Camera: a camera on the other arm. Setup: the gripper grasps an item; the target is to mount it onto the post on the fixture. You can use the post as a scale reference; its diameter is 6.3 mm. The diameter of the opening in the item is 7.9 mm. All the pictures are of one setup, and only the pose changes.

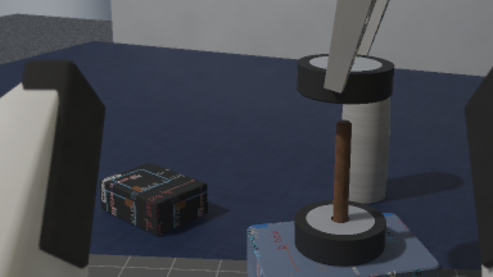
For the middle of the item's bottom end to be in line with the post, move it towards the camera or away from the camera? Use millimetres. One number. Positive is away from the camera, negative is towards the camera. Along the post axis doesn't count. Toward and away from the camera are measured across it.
-2.8
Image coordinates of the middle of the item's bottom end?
(344, 91)

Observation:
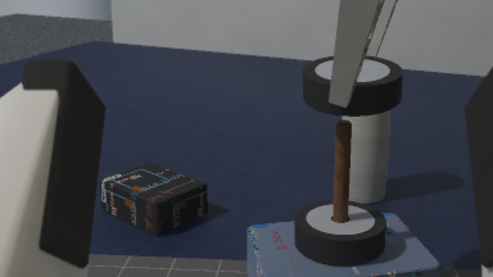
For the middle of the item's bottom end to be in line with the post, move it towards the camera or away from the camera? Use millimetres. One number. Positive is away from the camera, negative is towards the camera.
3.2
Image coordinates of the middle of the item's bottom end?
(351, 98)

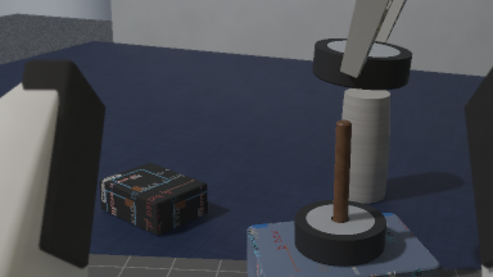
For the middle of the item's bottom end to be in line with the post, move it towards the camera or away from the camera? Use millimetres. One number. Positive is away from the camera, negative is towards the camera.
-4.1
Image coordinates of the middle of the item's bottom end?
(359, 77)

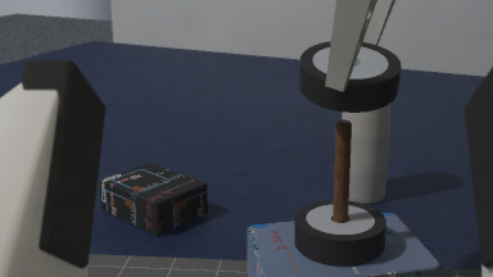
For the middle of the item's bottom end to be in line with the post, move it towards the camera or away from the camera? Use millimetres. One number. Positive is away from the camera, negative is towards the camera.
3.5
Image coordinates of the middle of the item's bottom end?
(348, 88)

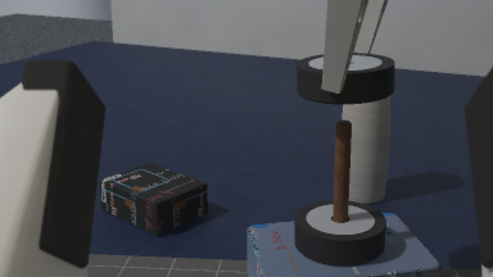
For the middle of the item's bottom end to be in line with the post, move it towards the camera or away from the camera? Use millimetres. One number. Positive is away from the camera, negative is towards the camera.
0.0
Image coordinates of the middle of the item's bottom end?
(345, 91)

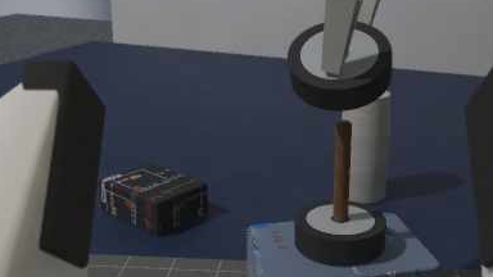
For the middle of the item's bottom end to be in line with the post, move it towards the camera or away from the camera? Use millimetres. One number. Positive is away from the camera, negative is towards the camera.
8.2
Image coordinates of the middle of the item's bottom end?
(340, 76)

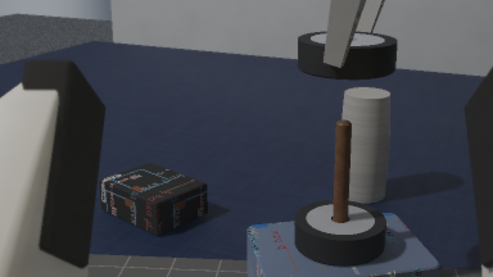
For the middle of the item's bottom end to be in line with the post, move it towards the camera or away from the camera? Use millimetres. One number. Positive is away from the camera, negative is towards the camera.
0.0
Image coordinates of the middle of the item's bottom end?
(346, 68)

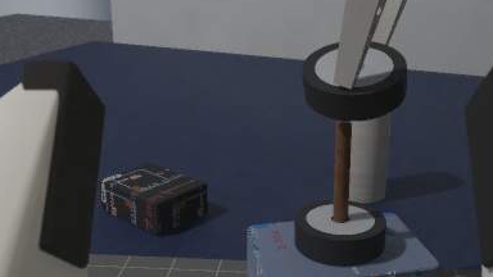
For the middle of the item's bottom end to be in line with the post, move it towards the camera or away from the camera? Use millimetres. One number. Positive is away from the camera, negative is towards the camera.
10.8
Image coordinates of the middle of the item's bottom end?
(354, 92)
